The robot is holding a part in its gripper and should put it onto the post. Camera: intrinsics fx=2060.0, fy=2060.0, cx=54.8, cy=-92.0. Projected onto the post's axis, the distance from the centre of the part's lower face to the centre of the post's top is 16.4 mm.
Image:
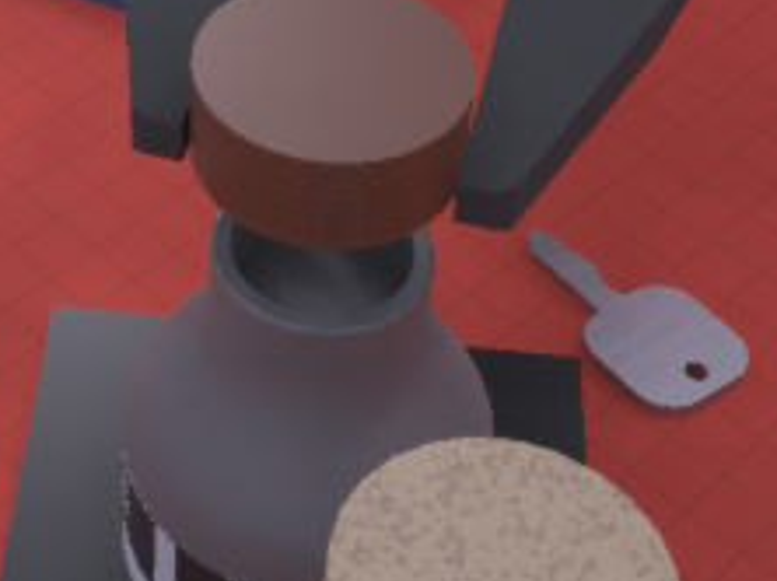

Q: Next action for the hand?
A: Move the part 1 mm to the near side. Then slide it straight on.
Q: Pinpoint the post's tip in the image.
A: [322, 246]
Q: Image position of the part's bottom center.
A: [326, 151]
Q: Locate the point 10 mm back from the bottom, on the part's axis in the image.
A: [330, 92]
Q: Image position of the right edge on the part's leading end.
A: [464, 164]
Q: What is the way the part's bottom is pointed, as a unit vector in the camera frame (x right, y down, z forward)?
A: [0.03, 0.80, 0.60]
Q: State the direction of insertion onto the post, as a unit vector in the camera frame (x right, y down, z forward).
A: [0.02, 0.80, 0.60]
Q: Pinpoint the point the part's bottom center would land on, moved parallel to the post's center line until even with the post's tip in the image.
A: [319, 241]
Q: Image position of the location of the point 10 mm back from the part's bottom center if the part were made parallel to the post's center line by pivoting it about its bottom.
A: [330, 93]
